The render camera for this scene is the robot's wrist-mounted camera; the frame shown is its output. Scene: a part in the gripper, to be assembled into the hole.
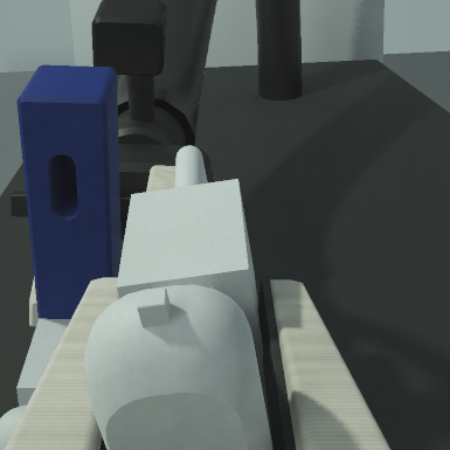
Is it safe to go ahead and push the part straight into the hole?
No. Roll the part 11° clockwise, as seen from its tail end. Shift the part 26.5 mm left and 22.8 mm to the far side. Then guide it straight in.
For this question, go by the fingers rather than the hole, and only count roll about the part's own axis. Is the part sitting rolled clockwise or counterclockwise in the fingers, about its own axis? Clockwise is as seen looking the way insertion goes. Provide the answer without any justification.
counterclockwise
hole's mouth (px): x=63, y=187
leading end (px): x=194, y=180
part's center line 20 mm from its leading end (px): x=194, y=258
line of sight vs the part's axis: 37°
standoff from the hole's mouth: 19.5 mm
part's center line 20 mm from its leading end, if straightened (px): x=192, y=256
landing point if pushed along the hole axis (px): x=195, y=127
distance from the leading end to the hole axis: 35.0 mm
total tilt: 1°
